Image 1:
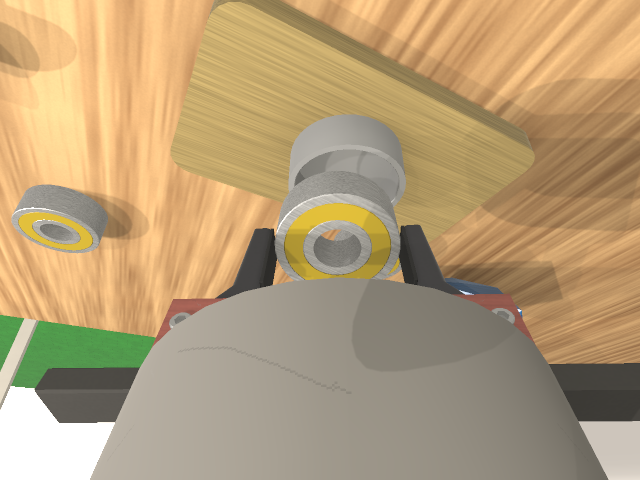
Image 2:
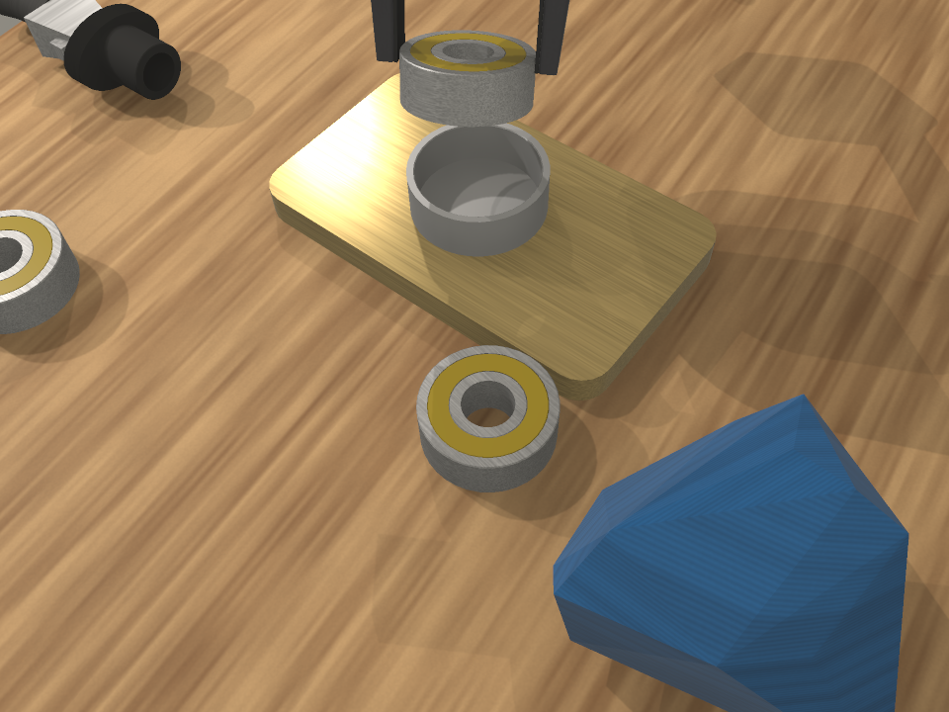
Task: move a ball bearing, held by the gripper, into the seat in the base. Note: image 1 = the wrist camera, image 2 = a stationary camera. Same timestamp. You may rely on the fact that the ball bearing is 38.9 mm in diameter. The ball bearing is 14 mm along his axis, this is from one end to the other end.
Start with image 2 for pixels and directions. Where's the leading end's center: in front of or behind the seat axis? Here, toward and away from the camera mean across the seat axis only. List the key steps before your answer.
Image 2: leading end at (466, 100), seat at (478, 168)
Image 1: leading end at (336, 223), seat at (346, 188)
Let g be the gap along the axis, d the offset away from image 2's camera, and s the offset to the right in image 2
s ≈ -2.7 mm
In image 2 it looks 19.5 mm out along the axis: 0.71 g + 0.7 d = 19.5
In image 1 it looks 11.4 mm out along the axis: 0.75 g - 0.65 d - 0.09 s = 11.4
Solving: g = 20.8 mm, d = 6.8 mm
Answer: behind
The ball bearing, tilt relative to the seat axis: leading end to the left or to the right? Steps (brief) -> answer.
Leading end at (466, 100)
10 mm back along its center line: (467, 66)
If it were straight, that would be at (465, 72)
The difference has a component of 2.3 px to the right
At about 3.52 px/mm, that's 2.3 / 3.52 = 0.7 mm
Its back end leans asin(0.7 / 10) = 4° that way, so its leading end points to the left
Answer: left
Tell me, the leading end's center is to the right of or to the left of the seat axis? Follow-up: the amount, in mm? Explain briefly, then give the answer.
Leading end at (466, 100), seat at (478, 168)
Gap along the axis ≈ 20.7 mm
Pushed straight in, it lands at (468, 153)
Its miss has a component of 8.8 px to the left
Scale that way ≈ 3.25 px/mm
Offset = 8.8 / 3.25 = 2.7 mm
Answer: left, 2.7 mm
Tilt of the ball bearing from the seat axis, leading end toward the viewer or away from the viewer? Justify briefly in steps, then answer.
Leading end at (466, 100)
10 mm back along its center line: (467, 66)
If it were straight, that would be at (465, 72)
The difference has a component of 7.6 px away from the viewer
At about 2.3 px/mm, that's 7.6 / 2.3 = 3.3 mm
Its back end leans asin(3.3 / 10) = 19° that way, so its leading end points toward the viewer
Answer: toward
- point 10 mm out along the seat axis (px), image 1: (347, 209)
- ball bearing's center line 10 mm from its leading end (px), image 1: (337, 240)
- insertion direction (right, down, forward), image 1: [0.02, -0.83, 0.56]
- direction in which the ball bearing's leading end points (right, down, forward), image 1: [0.02, -0.59, 0.81]
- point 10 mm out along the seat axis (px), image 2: (477, 144)
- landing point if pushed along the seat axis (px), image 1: (336, 177)
